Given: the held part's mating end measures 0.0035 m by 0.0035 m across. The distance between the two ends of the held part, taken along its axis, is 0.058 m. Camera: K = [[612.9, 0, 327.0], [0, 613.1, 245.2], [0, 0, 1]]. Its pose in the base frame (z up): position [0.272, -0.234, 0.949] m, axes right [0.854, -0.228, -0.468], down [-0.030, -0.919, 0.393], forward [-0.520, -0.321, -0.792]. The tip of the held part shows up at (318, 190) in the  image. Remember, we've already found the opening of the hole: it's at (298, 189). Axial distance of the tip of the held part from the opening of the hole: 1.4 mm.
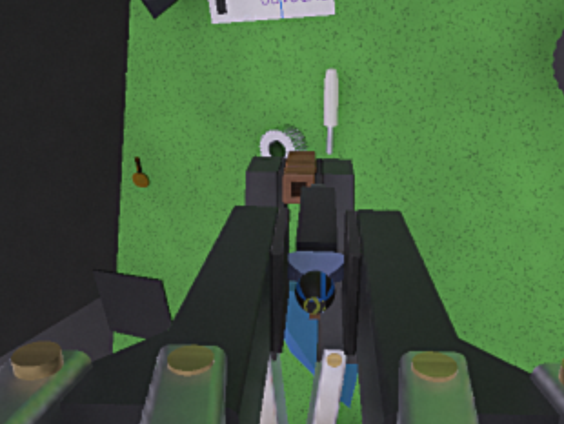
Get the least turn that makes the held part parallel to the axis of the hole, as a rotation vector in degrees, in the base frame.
[0, 0, 0]
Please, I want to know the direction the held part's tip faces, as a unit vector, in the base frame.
[-0.47, 0.07, -0.88]
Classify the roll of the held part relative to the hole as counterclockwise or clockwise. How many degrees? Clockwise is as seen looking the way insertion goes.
Can't tell exactly from this view: somewhere between 12° clockwise and 20° counterclockwise. I'd look again from closer, or from another side.
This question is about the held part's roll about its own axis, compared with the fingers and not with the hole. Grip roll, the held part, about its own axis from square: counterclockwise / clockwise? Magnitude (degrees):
Unclear from this view: probably between 15° clockwise and 17° counterclockwise. I'd look again from closer, or from another side.
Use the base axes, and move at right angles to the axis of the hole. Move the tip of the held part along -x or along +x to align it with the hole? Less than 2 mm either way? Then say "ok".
-x
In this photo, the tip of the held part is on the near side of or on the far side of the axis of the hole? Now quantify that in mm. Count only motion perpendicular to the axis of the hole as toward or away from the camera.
1 mm to the near side
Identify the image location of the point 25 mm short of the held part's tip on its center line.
(317, 228)
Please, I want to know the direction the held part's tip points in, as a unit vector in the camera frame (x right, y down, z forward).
[0.00, -0.40, 0.92]
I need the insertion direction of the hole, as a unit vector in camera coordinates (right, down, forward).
[0.00, -0.40, 0.92]
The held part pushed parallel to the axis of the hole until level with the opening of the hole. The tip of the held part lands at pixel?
(318, 188)
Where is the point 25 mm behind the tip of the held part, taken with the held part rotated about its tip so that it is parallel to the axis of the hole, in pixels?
(317, 228)
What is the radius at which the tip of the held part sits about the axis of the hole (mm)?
5
